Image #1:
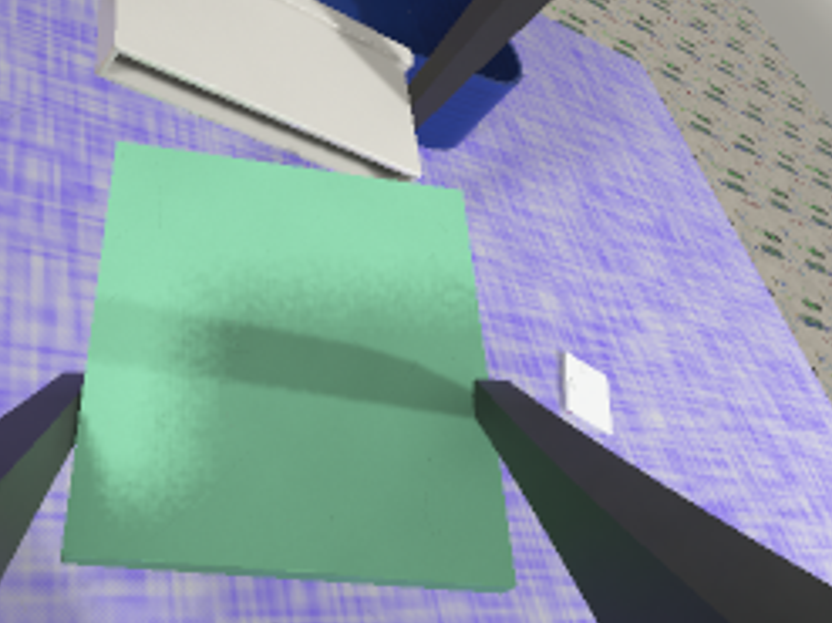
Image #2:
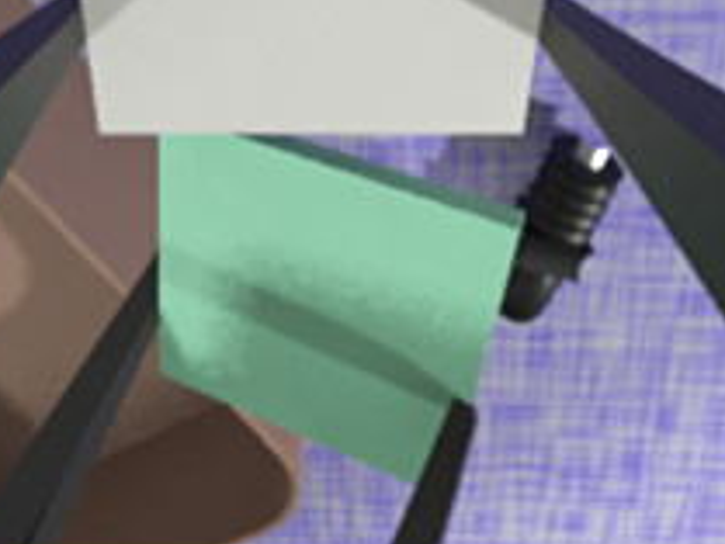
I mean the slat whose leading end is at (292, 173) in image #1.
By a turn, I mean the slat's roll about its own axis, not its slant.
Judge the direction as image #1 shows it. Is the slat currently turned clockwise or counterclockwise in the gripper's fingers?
clockwise
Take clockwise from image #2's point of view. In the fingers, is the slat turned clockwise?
no
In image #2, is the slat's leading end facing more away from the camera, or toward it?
toward
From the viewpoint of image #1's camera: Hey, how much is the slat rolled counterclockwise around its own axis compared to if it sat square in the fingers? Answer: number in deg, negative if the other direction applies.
-11
